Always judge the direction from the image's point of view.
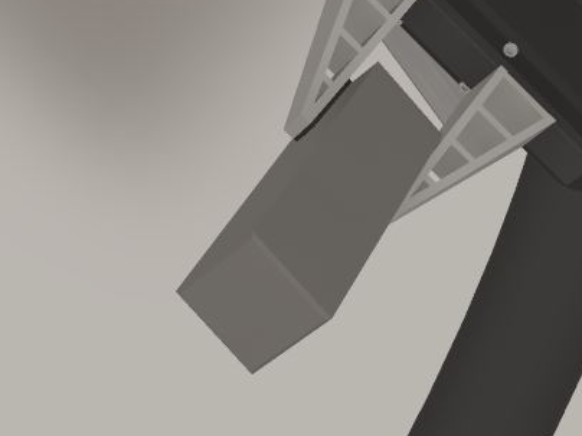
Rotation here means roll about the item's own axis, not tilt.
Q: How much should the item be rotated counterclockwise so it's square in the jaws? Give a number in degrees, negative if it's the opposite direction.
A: +5
